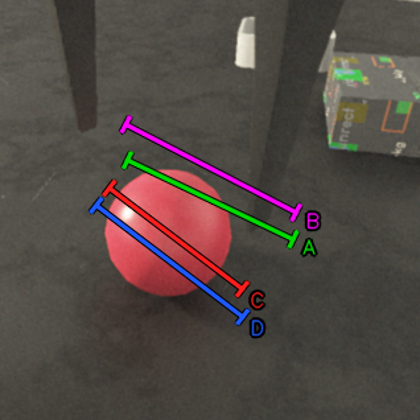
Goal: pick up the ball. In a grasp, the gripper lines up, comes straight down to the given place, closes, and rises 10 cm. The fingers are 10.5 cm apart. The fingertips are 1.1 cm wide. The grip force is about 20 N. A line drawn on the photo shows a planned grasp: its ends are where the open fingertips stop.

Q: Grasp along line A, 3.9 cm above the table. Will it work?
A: No
